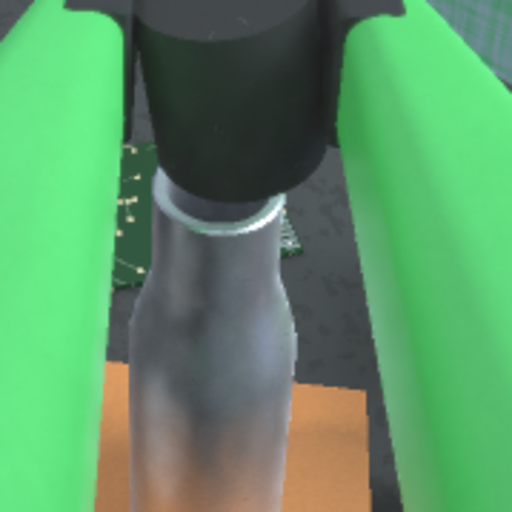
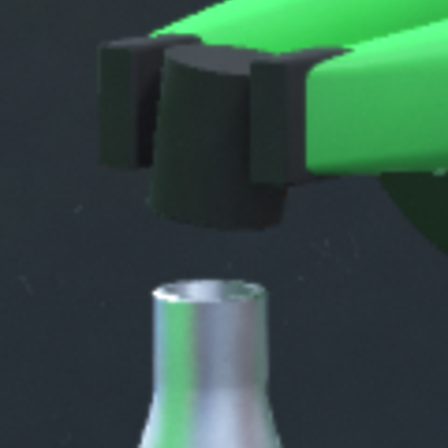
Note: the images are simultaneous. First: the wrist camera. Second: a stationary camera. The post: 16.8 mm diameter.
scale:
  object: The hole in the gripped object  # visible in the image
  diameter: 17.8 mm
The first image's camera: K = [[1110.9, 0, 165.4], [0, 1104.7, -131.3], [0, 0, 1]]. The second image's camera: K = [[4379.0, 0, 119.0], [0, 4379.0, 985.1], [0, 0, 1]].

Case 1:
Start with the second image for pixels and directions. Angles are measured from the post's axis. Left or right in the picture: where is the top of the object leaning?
Right
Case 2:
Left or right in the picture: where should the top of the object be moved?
Left
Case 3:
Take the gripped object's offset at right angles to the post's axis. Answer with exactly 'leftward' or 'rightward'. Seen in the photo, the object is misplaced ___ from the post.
rightward
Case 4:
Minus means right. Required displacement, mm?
0.7 mm
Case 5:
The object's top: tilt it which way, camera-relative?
Away from the camera.
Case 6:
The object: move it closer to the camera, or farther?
Closer
